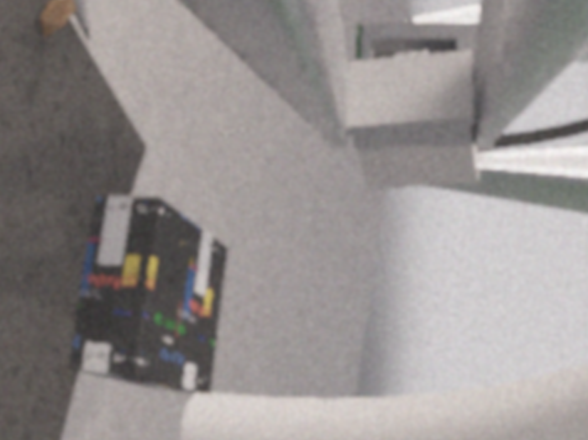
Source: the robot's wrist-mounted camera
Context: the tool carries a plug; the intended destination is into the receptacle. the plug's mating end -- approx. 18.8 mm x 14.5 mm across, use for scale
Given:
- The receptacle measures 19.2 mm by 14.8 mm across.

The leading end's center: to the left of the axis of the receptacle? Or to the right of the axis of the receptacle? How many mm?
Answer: 2.0 mm right
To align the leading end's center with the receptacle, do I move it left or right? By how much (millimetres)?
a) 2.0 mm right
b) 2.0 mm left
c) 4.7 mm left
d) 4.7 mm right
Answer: b
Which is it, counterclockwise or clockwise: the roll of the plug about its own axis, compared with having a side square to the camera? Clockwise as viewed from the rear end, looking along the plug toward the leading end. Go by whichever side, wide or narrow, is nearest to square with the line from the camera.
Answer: Clockwise
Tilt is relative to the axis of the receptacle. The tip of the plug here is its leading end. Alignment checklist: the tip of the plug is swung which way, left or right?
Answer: right
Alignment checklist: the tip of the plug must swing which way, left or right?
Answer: left
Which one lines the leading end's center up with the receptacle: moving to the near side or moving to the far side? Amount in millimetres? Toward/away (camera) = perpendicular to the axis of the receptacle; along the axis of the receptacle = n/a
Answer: 33.1 mm to the far side
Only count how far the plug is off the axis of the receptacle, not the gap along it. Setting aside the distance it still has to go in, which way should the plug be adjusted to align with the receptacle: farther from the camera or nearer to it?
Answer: Farther
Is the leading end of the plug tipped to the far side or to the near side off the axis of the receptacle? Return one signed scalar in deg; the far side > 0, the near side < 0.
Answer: -17
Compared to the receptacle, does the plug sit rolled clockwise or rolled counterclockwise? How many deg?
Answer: 1 degree clockwise
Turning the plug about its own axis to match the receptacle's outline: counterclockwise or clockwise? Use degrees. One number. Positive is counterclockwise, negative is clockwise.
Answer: 1
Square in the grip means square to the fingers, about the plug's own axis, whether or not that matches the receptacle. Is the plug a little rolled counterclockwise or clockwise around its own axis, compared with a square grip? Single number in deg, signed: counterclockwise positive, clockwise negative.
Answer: -2
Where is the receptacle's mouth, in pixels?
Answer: (414, 66)
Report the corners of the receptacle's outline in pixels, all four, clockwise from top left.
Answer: (371, 39), (456, 38), (458, 96), (370, 96)
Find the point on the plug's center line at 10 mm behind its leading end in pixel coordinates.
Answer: (415, 116)
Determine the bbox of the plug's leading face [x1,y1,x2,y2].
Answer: [368, 120, 478, 191]
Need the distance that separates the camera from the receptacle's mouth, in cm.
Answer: 18.6 cm
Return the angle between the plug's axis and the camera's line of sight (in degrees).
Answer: 41
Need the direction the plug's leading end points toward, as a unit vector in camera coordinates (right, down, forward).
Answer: [0.16, 0.51, 0.85]
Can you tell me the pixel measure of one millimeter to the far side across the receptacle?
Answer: 3.9
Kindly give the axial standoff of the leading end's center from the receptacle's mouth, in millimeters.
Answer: 27.6
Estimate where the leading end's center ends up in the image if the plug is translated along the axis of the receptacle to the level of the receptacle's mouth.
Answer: (422, 206)
